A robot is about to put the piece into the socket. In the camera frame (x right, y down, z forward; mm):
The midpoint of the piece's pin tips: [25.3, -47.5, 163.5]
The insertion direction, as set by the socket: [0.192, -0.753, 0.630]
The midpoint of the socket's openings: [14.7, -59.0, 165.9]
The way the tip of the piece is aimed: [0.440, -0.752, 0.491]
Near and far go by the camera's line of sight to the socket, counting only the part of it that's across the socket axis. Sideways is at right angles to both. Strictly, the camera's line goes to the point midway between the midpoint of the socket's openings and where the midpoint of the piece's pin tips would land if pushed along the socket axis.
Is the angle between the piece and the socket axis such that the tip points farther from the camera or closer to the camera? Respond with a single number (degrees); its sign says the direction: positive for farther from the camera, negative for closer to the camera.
-8

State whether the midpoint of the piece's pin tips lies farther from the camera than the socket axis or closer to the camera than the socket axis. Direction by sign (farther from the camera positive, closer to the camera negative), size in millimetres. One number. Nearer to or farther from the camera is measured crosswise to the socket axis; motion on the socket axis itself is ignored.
4

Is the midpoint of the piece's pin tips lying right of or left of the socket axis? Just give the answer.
Right

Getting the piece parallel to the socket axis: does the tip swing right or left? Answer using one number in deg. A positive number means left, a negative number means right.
14
